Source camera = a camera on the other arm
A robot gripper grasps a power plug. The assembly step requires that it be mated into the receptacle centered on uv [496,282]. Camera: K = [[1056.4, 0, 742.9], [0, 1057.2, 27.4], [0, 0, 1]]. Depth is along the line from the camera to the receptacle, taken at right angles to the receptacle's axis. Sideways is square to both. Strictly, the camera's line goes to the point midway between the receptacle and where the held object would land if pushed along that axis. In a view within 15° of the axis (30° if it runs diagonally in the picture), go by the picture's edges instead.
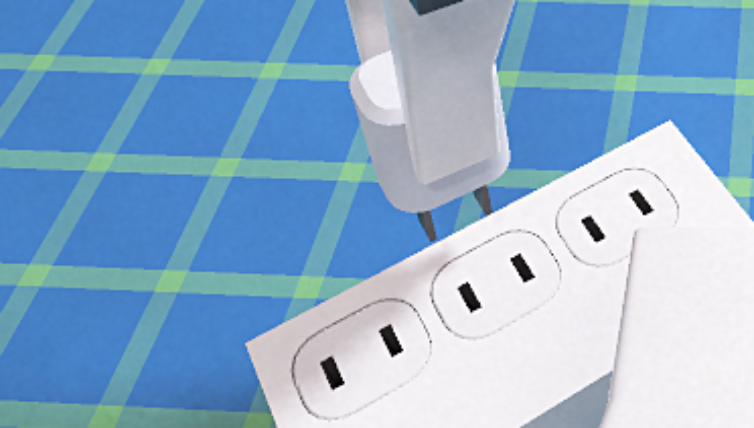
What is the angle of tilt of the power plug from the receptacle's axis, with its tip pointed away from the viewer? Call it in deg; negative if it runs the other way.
-1

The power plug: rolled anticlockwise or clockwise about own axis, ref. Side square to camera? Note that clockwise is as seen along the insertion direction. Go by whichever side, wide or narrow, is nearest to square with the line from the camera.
Anticlockwise

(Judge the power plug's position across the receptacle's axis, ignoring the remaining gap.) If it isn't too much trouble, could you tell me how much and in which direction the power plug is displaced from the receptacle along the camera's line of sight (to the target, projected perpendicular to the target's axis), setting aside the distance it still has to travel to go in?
11.3 mm away from the camera

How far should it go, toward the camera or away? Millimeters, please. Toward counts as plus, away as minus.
+11.3 mm

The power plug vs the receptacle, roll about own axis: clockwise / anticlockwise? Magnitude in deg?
0 degrees

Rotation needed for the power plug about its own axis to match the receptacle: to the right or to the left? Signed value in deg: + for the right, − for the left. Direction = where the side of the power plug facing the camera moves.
0

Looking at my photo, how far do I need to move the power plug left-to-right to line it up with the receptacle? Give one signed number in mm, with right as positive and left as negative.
+3.4 mm

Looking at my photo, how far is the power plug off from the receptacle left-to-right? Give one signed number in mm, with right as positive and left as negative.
-3.4 mm

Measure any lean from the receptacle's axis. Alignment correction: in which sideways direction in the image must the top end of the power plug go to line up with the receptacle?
Left

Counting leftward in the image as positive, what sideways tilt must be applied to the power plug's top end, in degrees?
4°

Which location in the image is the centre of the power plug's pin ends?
(456, 218)

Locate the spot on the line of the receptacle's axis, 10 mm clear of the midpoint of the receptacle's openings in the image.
(487, 258)

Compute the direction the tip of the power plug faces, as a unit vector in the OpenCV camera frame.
[-0.05, 0.72, 0.69]

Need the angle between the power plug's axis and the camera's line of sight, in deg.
37 degrees

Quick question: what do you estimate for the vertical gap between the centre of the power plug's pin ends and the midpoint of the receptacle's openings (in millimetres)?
12.0 mm

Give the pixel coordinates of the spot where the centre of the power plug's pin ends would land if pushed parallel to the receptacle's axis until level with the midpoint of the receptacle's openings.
(467, 248)

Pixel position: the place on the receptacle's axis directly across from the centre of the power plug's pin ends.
(486, 253)

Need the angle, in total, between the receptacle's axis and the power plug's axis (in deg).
4 degrees
